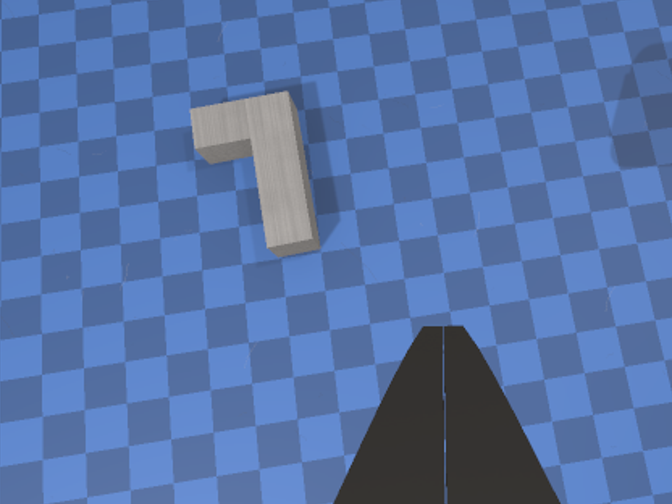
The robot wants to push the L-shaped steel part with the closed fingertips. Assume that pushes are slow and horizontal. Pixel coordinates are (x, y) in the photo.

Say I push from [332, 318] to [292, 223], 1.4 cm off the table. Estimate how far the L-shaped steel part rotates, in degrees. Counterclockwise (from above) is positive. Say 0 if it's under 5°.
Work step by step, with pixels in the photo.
In the photo, it goes mostly up.
The center of mass is at [268, 163]. Projected to the push's height, it's at [265, 160].
The push's line passes through the center of mass.
Pushing up, through the center of mass, slides it with almost no turn.
Answer: 0
